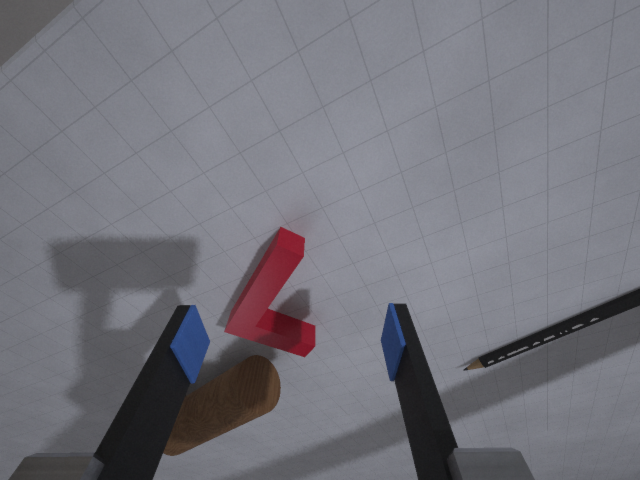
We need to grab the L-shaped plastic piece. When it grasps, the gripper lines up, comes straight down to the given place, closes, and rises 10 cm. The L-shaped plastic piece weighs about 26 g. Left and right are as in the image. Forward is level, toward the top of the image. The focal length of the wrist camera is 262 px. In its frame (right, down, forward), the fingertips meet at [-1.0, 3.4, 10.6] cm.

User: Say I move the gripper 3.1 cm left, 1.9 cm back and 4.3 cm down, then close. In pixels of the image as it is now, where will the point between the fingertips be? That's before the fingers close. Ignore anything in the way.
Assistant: [247, 282]

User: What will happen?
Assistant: It's held firmly, and lifts cleanly.
